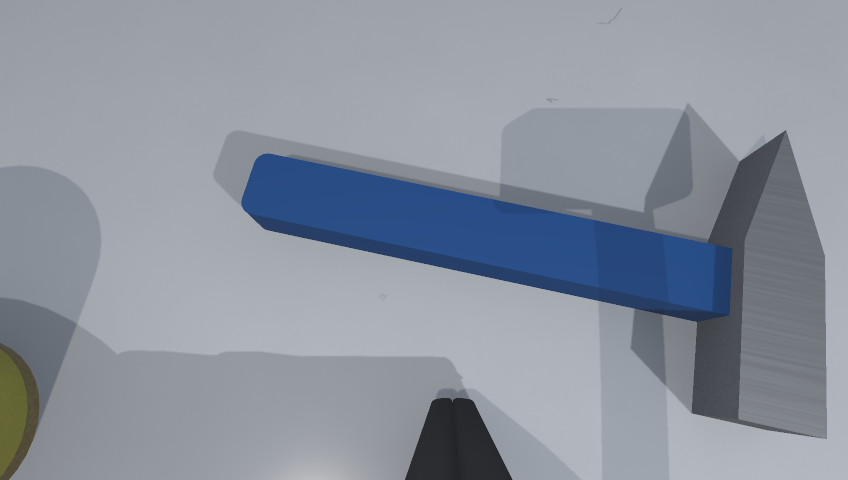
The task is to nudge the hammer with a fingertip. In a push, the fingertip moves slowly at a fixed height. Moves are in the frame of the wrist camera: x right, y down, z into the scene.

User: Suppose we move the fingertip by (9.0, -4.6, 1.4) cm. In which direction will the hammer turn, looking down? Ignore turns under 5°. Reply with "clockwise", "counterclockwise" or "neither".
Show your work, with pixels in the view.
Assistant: The push goes from (452, 406) to (716, 254).
In the view, it goes mostly right.
The center of mass is at (728, 295). Projected to the push's height, it's at (714, 299).
The push's line passes above the center of mass.
Pushing right, above the center of mass, turns it clockwise.
Answer: clockwise
